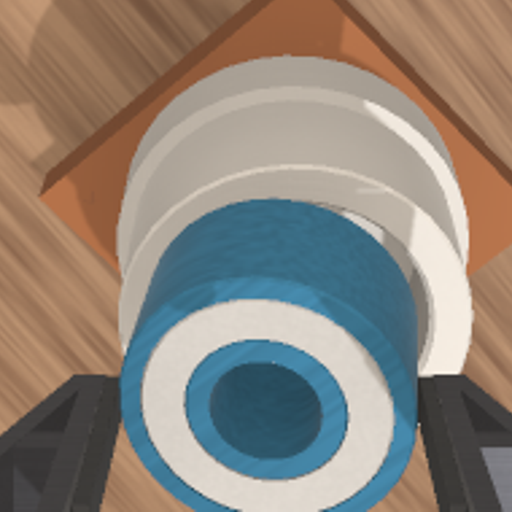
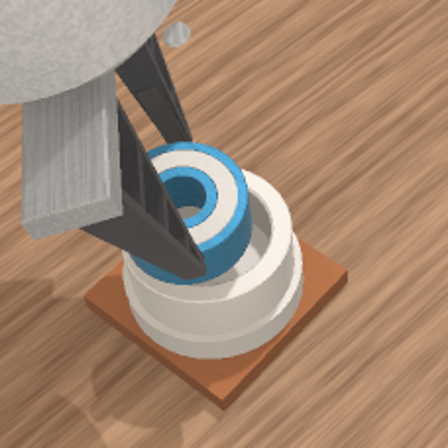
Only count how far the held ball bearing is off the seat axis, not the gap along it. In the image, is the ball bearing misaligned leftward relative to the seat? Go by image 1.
Yes
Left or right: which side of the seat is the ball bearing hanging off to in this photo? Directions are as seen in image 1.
left
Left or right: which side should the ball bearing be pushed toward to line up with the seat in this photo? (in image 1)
right
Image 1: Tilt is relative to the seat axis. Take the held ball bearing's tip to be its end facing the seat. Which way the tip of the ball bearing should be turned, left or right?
It should be turned to the left.
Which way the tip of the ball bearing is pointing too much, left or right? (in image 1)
It points too much to the right.
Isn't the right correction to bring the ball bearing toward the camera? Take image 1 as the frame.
No
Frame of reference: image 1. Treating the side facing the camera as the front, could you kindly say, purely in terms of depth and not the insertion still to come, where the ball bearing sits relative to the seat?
In front of it
